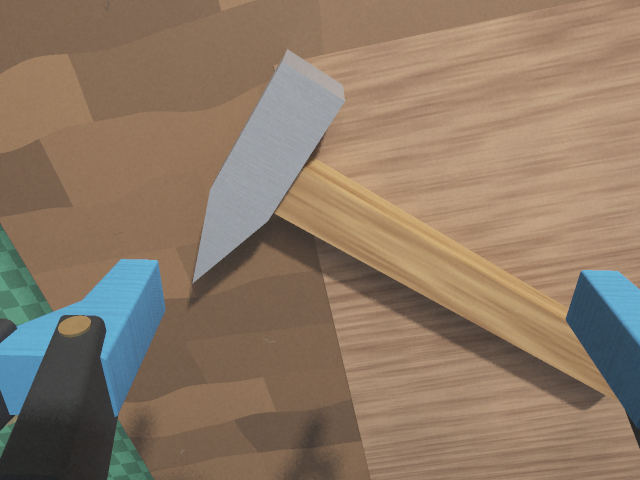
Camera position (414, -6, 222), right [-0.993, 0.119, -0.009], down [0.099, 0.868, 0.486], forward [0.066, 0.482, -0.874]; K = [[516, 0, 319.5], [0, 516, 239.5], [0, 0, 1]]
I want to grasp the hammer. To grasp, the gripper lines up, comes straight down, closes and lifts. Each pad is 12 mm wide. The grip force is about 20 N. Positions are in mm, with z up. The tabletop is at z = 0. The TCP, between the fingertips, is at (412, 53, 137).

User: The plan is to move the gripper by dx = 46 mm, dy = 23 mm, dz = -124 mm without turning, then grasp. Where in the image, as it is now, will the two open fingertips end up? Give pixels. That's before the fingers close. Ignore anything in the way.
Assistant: (151, 178) and (339, 182)

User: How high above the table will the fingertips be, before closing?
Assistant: 12 mm

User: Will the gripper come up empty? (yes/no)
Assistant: yes
